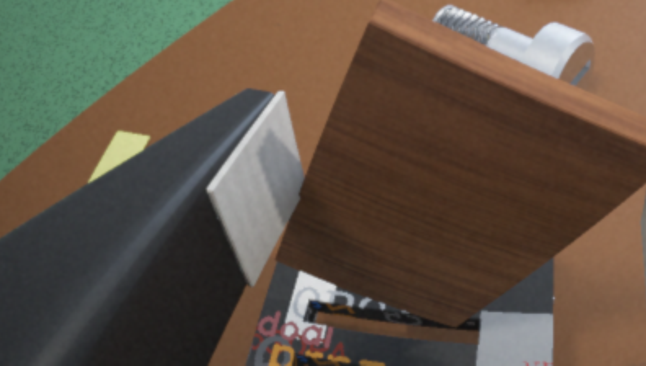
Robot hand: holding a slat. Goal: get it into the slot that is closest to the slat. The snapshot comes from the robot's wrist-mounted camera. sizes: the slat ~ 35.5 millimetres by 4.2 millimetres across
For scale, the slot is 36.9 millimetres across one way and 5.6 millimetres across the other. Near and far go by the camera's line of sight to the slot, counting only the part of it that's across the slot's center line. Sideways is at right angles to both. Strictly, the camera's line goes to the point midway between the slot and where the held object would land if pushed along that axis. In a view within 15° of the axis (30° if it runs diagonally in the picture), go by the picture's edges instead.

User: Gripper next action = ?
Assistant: Tilt the slat's back end 21.2° left and 20.1° to the far side, pivoting on its bottom. Twist it 2.7° counterclockwise, as seen from its back end. Shift the slat 1.4 mm to the near side. Then push it straight in.
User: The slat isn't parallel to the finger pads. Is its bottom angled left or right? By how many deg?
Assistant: 27.2° left
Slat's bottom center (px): (368, 287)
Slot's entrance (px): (388, 322)
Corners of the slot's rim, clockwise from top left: (308, 298), (480, 319), (478, 344), (302, 321)
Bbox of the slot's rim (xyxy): [302, 298, 480, 344]
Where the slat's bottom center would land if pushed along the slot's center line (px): (385, 317)
